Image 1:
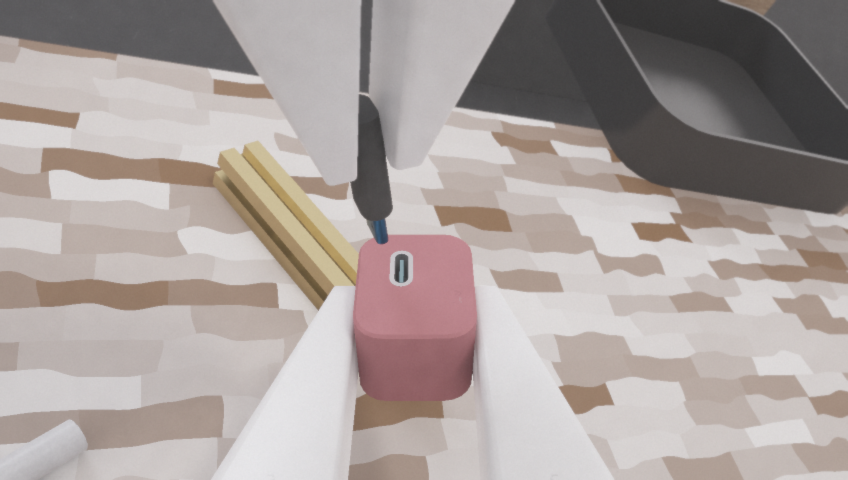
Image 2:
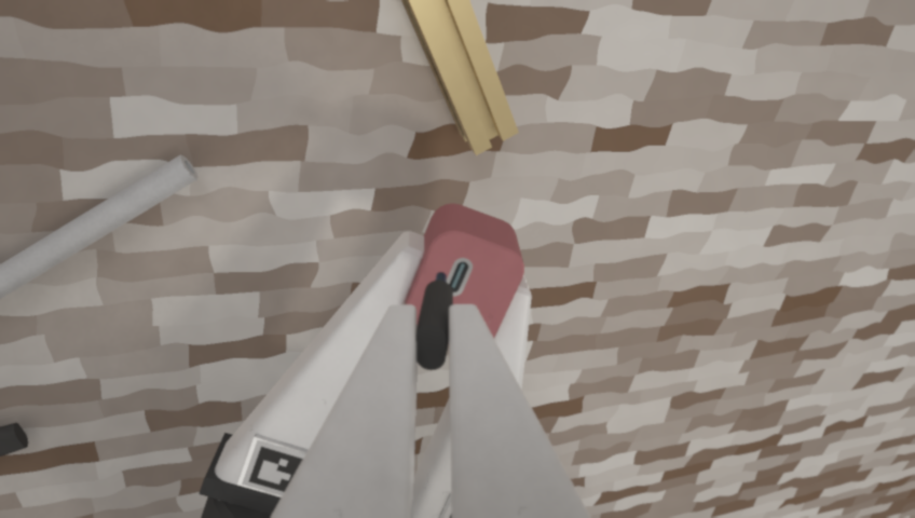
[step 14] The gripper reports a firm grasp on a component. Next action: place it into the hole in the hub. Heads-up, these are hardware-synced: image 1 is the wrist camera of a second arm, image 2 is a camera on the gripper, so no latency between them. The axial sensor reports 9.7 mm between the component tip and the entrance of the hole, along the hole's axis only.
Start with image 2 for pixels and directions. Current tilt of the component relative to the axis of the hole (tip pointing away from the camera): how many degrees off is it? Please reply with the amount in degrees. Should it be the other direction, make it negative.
1.4

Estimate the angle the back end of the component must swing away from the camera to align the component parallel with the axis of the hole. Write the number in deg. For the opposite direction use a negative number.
1.4

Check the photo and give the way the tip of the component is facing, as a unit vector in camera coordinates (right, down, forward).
[0.05, -0.38, 0.93]

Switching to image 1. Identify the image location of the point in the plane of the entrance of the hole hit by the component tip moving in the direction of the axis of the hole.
[379, 267]

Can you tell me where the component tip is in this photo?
[377, 232]

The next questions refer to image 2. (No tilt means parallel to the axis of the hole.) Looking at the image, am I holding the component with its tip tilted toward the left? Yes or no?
No

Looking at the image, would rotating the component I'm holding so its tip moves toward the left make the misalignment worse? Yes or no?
No

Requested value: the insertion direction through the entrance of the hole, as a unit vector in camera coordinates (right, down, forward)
[-0.02, -0.40, 0.92]

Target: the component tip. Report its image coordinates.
[441, 287]

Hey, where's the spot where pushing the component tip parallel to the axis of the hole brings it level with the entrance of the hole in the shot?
[441, 270]

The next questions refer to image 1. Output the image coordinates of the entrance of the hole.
[401, 268]

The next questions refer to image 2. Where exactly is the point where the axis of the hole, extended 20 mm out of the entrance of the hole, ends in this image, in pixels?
[460, 315]

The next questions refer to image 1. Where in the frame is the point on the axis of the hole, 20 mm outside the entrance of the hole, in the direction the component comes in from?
[399, 191]

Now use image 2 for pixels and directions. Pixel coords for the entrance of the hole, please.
[458, 277]

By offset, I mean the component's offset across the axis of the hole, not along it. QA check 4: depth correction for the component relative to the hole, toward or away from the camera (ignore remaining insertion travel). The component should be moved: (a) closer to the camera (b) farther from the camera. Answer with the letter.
b

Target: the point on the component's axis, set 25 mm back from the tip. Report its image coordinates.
[432, 339]

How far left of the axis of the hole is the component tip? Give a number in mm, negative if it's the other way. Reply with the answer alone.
4.1

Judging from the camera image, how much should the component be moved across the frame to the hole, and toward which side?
4.1 mm toward the right

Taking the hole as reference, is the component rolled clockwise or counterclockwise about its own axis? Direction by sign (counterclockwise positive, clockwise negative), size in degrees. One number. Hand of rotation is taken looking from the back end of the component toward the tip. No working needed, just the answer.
21.1

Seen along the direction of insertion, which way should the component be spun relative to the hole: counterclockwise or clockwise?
It should be spun clockwise.

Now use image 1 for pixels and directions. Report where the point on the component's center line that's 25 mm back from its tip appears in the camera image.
[359, 124]
